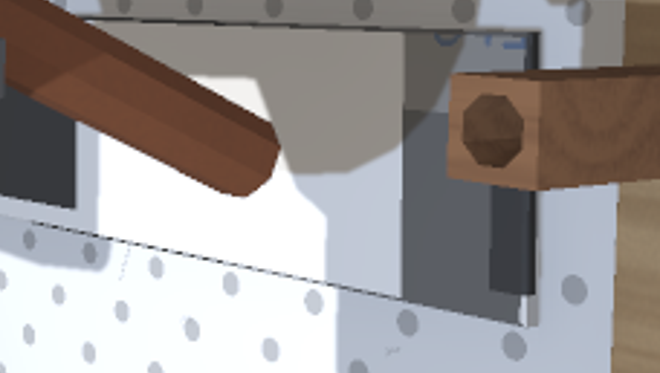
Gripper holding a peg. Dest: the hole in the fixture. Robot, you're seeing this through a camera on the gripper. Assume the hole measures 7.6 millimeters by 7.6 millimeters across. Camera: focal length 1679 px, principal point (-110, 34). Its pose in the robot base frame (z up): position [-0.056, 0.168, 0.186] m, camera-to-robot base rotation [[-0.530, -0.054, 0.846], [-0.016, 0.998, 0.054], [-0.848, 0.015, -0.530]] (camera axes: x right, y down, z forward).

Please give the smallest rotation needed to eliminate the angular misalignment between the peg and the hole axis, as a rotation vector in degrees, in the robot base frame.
[-24, 0, 0]
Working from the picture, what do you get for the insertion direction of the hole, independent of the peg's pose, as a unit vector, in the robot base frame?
[0.00, 0.00, -1.00]
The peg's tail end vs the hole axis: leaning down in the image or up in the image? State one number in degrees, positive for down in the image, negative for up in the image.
-23.3
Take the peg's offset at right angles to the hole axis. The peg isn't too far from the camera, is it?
No, it isn't.
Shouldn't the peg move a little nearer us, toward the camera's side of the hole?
No
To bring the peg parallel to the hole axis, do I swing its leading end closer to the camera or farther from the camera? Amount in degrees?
Closer, 4.1°
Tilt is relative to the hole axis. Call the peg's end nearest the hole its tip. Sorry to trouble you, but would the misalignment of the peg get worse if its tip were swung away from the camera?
Yes
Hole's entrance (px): (492, 130)
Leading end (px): (247, 158)
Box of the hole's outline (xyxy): [462, 93, 523, 168]
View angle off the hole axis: 38.4°
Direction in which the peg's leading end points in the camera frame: [0.77, 0.39, 0.51]
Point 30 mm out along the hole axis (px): (284, 145)
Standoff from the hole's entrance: 39.0 mm
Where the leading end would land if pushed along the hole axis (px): (527, 138)
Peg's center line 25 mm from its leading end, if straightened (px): (23, 175)
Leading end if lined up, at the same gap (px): (214, 150)
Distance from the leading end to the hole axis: 4.3 mm
